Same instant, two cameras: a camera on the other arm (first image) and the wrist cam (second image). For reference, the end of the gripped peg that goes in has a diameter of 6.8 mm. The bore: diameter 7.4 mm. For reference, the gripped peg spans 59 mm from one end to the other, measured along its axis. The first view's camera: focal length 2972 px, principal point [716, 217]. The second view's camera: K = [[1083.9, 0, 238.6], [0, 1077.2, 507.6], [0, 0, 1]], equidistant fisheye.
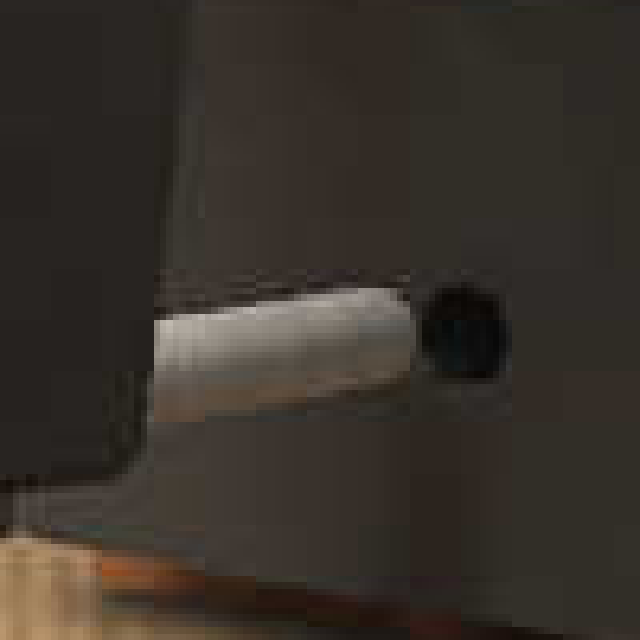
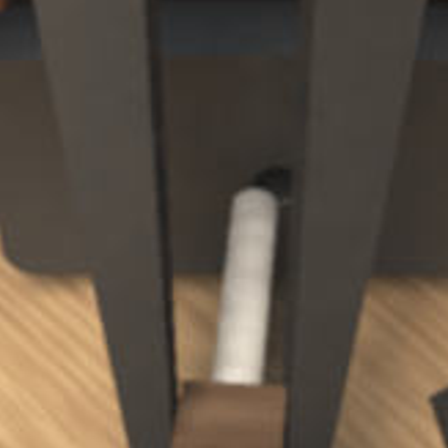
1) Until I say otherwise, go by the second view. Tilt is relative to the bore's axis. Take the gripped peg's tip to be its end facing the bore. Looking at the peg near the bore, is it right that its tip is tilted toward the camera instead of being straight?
Yes

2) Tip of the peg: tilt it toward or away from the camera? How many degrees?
Away, 2°

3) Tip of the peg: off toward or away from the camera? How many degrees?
Toward, 2°

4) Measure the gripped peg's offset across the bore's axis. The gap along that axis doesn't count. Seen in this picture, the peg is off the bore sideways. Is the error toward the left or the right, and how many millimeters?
Toward the left, 3.5 mm

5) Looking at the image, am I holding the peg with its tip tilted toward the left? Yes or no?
No

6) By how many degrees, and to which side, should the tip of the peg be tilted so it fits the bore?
5° to the left

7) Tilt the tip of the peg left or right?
Left
